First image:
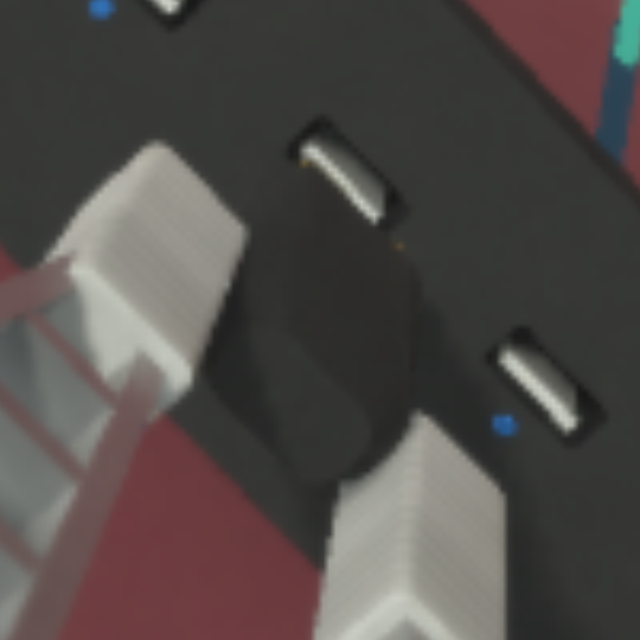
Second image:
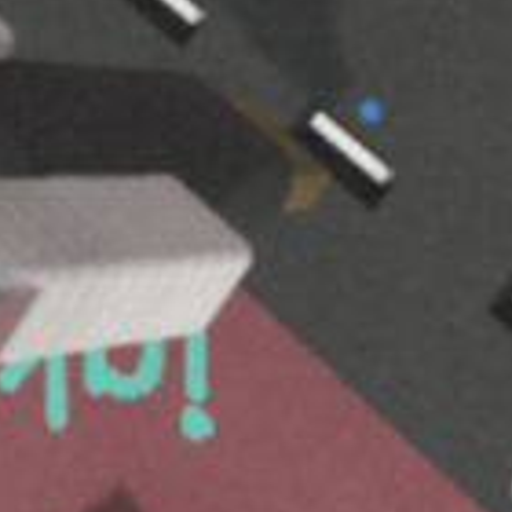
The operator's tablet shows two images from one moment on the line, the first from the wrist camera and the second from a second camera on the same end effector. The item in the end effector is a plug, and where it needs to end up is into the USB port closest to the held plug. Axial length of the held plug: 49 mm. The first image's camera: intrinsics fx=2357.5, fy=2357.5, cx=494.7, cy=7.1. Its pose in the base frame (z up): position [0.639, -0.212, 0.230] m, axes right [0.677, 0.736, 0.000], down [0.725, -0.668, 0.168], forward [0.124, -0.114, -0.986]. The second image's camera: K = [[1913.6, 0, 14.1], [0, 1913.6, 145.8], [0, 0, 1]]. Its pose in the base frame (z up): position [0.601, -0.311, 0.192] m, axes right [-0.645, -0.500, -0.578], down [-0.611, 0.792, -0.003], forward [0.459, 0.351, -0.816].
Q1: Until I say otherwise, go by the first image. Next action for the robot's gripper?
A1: It's lined up and straight, so guide it straight in.

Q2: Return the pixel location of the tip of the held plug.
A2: (338, 219)

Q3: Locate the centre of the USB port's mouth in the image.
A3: (348, 180)

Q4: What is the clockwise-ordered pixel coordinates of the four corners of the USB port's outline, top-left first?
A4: (281, 150), (322, 113), (414, 210), (374, 247)

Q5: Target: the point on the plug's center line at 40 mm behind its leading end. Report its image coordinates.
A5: (301, 362)

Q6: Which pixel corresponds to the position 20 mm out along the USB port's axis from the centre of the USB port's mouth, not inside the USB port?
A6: (333, 236)

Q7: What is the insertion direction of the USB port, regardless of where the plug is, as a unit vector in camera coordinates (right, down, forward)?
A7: [0.00, -0.17, 0.99]

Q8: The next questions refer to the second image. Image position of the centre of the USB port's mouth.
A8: (341, 153)

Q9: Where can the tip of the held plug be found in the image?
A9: (276, 153)

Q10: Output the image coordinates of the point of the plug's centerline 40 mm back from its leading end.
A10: (39, 153)

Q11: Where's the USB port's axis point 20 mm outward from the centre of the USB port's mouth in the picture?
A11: (247, 153)

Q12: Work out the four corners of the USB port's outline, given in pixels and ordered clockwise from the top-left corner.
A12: (310, 95), (402, 171), (372, 213), (282, 135)

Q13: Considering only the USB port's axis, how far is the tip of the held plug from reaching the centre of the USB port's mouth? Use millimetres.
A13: 14.2 mm

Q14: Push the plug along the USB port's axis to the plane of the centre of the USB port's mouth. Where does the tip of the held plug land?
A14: (341, 153)

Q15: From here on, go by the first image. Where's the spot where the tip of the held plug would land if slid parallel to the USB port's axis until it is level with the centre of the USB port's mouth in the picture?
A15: (348, 180)
